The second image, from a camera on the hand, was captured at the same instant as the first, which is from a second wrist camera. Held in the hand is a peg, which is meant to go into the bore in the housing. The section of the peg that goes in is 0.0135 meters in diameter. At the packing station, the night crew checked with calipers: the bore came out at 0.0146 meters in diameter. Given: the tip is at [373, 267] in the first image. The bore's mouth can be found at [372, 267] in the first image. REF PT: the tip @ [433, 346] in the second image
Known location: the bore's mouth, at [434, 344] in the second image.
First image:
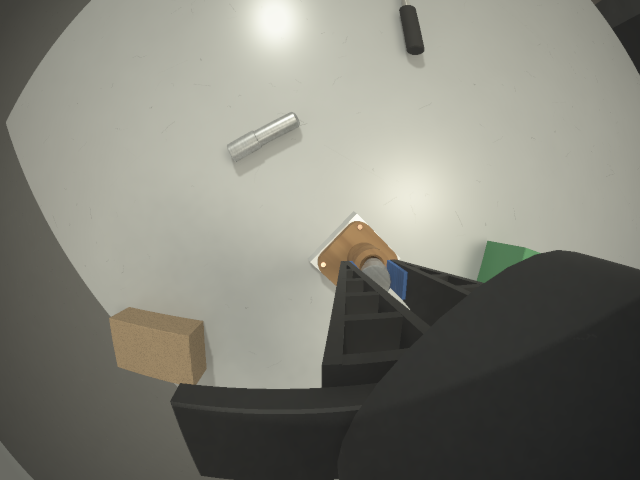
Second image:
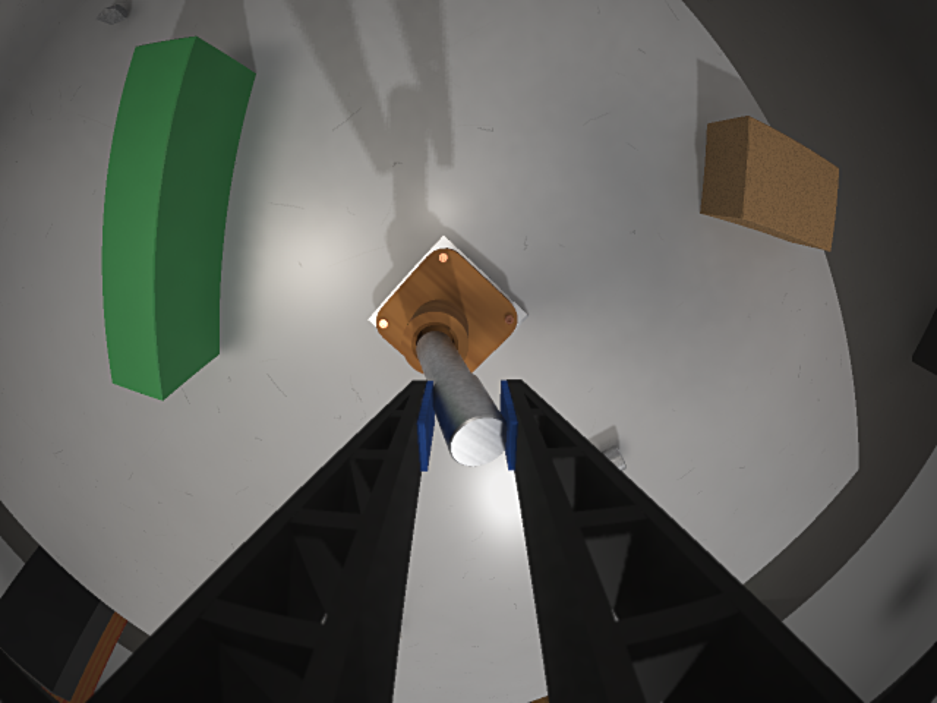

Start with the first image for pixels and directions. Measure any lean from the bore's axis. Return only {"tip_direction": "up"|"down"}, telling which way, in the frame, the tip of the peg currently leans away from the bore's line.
{"tip_direction": "down"}

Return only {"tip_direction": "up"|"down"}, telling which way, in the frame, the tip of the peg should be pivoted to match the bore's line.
{"tip_direction": "up"}

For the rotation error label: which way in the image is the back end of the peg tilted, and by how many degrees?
Left, 16°

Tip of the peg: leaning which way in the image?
Right

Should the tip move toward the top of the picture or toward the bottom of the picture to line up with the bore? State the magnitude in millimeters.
0.0 mm

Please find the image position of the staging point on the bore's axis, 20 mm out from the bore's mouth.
[381, 275]

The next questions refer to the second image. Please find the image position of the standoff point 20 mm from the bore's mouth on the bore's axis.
[430, 362]

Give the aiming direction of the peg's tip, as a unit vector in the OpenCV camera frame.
[-0.28, -0.42, 0.87]

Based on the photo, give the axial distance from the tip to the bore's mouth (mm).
1.6 mm

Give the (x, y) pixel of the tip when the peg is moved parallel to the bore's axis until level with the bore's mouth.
[433, 344]

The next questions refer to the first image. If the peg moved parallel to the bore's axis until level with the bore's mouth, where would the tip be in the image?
[372, 267]

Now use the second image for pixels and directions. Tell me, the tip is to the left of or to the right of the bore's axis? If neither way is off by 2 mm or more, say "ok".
ok
